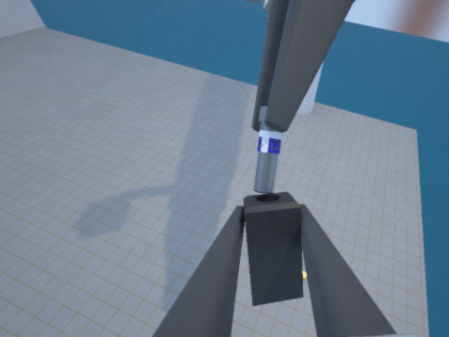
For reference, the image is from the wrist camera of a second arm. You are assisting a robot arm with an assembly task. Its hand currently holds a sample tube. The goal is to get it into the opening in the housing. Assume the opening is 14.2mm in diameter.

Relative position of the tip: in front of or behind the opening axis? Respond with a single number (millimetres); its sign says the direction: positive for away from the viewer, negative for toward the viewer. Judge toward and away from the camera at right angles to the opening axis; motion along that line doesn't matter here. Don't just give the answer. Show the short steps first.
Tip at (263, 191), opening at (267, 197)
Gap along the axis ≈ 2.2 mm
Pushed straight in, it lands at (263, 194)
Its miss has a component of 3.3 px away from the viewer
Scale that way ≈ 0.52 px/mm
Offset = 3.3 / 0.52 = 6.3 mm
Answer: +6.3

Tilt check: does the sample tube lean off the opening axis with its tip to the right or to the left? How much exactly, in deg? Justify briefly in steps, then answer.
Tip at (263, 191)
30 mm back along its center line: (270, 139)
If it were straight, that would be at (259, 139)
The difference has a component of 10.4 px to the right
At about 1.78 px/mm, that's 10.4 / 1.78 = 5.8 mm
Its back end leans asin(5.8 / 30) = 11° that way, so its tip points to the left
Answer: 11 degrees left

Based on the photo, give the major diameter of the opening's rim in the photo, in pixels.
25

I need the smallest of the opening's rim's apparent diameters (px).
8

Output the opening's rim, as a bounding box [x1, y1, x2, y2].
[254, 194, 280, 202]

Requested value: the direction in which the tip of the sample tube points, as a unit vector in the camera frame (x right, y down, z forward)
[-0.14, 0.98, 0.15]

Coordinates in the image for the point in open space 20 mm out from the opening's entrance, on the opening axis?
(265, 162)
